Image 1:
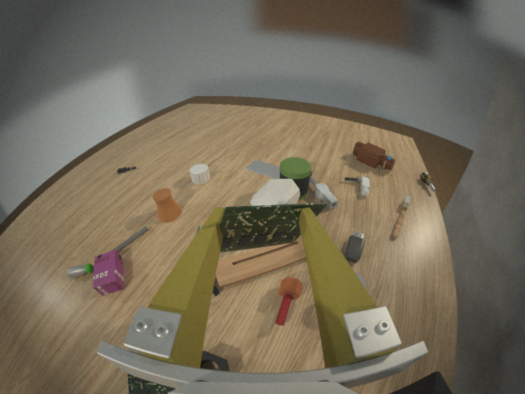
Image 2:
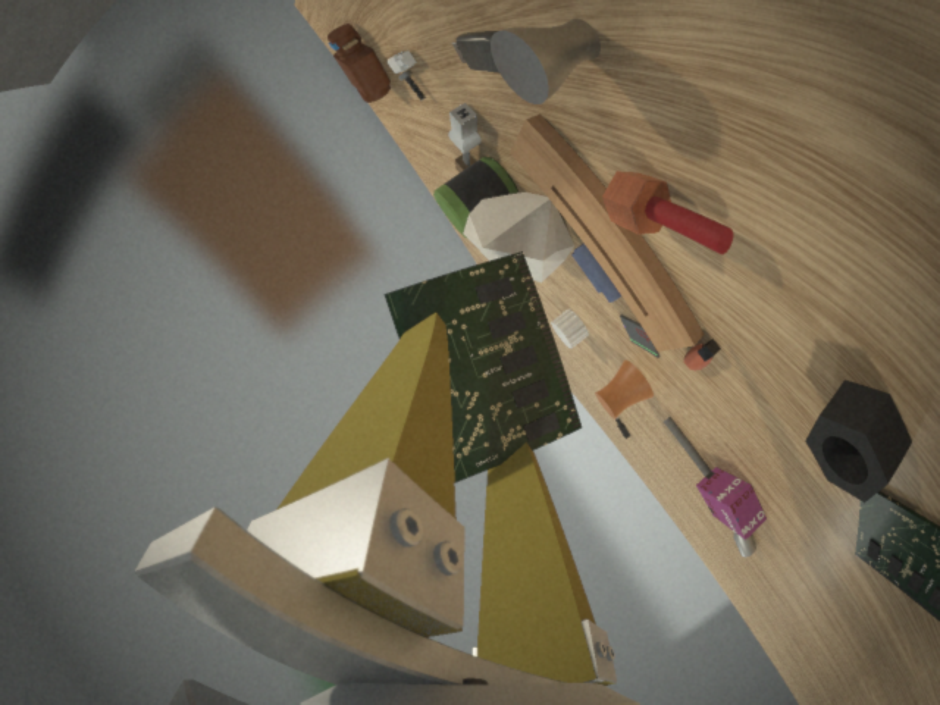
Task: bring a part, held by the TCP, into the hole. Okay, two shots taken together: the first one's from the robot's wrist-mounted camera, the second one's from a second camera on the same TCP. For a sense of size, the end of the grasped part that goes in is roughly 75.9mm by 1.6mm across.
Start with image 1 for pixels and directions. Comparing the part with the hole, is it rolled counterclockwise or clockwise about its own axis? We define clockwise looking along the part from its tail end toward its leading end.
Clockwise

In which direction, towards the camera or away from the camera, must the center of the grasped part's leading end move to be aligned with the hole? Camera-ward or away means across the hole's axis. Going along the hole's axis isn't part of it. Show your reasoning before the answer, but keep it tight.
Image 1: leading end at (256, 247), hole at (266, 253)
Image 2: leading end at (554, 340), hole at (601, 250)
Let g be the gap along the axis, d the offset away from image 1's camera, and s the offset to the right in image 1
s ≈ -10.5 mm
In image 1 it looks 2.8 mm out along the axis: 0.35 g + 0.93 d + 0.06 s = 2.8
In image 2 it looks 36.4 mm out along the axis: 0.79 g + 0.52 d - 0.32 s = 36.4
Solving: g = 52.4 mm, d = -16.0 mm
So: Away

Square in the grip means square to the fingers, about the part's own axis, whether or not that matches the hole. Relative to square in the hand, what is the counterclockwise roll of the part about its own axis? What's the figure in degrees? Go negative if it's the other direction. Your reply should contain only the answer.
19

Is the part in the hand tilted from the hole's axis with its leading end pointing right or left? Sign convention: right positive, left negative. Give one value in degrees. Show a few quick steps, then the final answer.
Leading end at (256, 247)
50 mm back along its center line: (279, 211)
If it were straight, that would be at (259, 217)
The difference has a component of 19.3 px right
At about 1.57 px/mm, that's 19.3 / 1.57 = 12.3 mm
Its tail end leans asin(12.3 / 50) = 14° that way, so its leading end points left
So: -14

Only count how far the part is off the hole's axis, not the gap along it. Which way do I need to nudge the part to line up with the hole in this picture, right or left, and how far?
Right, 10.5 mm

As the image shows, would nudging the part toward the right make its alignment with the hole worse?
No

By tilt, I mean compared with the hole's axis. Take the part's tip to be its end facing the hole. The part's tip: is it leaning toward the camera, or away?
toward

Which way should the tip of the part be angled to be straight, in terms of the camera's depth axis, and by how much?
Away from the camera, 10°
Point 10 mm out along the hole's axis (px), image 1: (267, 250)
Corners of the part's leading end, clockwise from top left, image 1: (213, 251), (291, 241), (292, 242), (213, 253)
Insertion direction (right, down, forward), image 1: [-0.07, 0.58, 0.81]
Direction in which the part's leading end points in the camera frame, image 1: [-0.33, 0.65, 0.69]
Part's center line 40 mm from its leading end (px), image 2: (460, 375)
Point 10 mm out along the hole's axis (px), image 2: (588, 260)
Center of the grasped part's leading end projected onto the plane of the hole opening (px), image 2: (632, 274)
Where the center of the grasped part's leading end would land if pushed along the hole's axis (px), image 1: (254, 265)

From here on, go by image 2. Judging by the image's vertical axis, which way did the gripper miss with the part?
Down

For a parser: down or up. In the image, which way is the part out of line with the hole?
down
